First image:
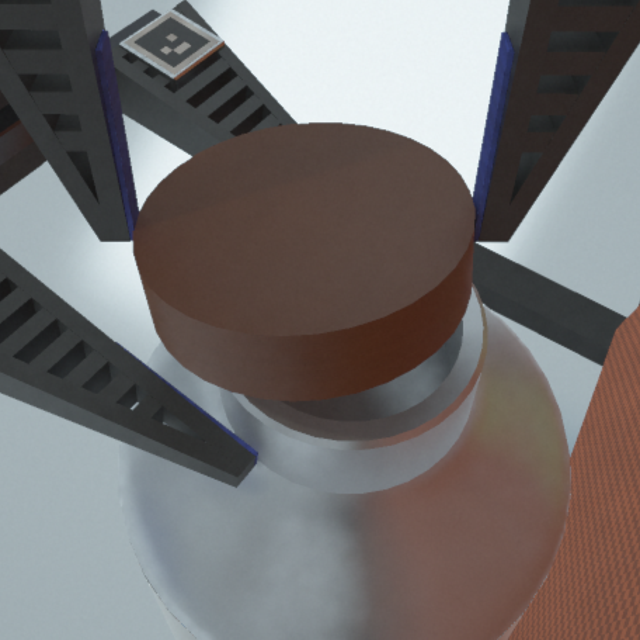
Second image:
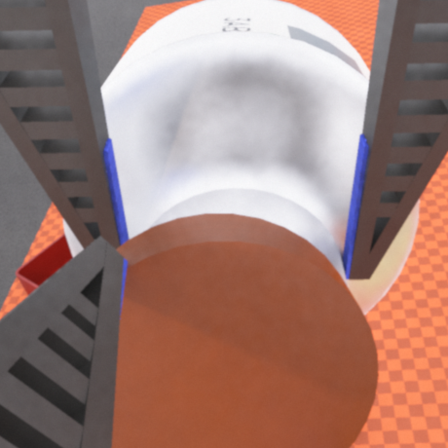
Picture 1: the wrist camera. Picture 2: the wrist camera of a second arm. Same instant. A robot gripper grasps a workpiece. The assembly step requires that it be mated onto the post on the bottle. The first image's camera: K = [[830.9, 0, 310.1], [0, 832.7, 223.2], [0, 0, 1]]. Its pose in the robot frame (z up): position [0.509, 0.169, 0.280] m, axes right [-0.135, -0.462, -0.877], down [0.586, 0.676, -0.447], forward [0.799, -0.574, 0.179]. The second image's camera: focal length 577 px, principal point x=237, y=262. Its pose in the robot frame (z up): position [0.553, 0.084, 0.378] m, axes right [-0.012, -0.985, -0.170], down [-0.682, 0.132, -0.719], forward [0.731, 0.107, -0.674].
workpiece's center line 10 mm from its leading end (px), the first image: x=303, y=225
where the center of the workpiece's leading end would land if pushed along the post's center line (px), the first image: x=310, y=314
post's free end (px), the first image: x=348, y=317

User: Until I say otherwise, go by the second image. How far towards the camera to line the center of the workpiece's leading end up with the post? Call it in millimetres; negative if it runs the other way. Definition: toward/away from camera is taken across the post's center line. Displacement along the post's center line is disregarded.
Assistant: -5

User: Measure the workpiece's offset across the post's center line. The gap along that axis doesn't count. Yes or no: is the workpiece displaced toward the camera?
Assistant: Yes
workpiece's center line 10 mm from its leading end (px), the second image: x=219, y=381
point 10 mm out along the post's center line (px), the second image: x=235, y=368

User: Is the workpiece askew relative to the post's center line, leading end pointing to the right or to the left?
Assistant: left

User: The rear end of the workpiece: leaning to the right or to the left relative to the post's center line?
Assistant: right
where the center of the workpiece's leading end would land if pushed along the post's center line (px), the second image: x=218, y=310

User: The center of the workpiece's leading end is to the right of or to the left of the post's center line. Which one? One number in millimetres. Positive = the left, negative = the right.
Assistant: 4

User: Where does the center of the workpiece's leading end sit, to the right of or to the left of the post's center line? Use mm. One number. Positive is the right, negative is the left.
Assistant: -4
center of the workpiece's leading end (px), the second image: x=216, y=348

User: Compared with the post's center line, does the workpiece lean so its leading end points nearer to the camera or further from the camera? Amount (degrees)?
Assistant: further, 11°

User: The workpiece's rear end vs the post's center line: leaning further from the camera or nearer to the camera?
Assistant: nearer
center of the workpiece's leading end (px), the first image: x=309, y=276
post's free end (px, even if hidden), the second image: x=236, y=332
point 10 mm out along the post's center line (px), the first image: x=350, y=281

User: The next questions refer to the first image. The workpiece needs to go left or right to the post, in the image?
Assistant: Right

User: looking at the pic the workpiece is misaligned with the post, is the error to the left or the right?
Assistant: to the left
